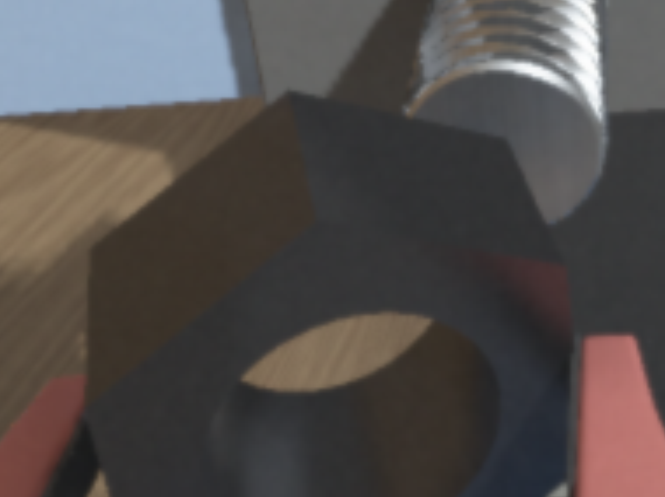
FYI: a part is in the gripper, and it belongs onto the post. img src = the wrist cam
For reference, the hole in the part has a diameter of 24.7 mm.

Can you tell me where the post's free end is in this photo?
(501, 153)
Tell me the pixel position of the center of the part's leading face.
(324, 284)
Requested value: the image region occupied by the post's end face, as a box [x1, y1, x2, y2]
[404, 69, 598, 232]
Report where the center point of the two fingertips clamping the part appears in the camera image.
(347, 376)
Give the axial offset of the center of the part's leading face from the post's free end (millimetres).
22
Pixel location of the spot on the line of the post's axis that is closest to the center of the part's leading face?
(486, 287)
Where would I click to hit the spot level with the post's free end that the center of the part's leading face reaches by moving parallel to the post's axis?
(361, 149)
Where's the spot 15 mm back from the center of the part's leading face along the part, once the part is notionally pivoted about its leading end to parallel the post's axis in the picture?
(291, 404)
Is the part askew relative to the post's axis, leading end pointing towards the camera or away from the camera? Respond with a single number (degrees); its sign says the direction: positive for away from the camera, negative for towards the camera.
5
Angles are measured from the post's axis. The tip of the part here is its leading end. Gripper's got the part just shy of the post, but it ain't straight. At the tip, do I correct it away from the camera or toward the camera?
Toward
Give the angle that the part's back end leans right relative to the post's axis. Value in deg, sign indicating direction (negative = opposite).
17
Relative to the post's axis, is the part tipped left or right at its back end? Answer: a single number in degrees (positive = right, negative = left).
17
